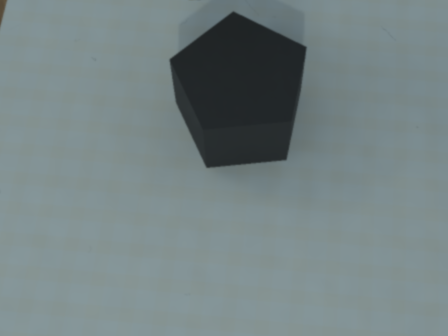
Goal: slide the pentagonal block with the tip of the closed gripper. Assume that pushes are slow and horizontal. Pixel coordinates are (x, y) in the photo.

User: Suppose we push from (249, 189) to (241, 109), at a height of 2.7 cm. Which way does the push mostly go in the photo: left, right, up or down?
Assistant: up

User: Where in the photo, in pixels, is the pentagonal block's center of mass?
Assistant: (240, 94)

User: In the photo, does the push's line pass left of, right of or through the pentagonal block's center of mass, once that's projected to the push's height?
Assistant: Through it

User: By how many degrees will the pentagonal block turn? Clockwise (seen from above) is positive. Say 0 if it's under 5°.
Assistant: 0
